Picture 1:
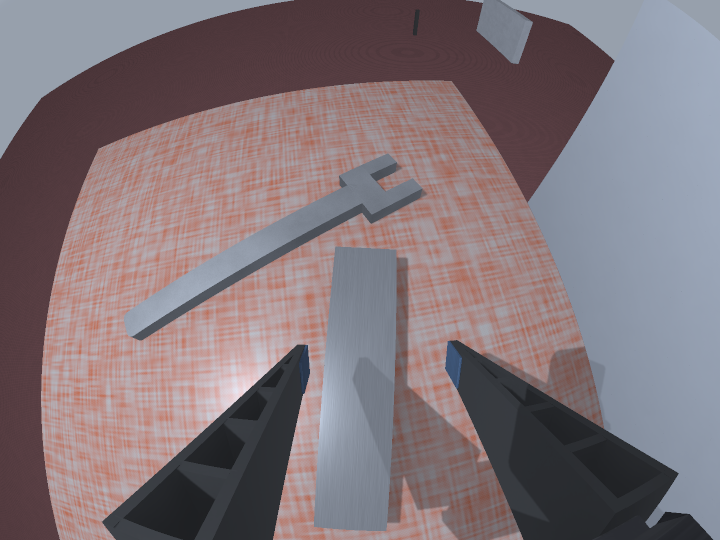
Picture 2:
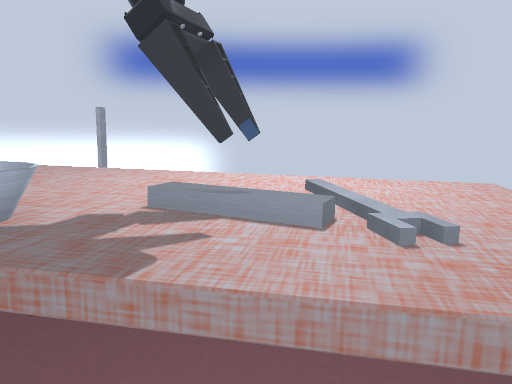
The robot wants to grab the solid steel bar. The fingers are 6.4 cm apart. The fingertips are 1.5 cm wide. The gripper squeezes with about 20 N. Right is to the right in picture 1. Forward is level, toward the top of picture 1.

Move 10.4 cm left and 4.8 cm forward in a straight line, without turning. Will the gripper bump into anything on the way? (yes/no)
no
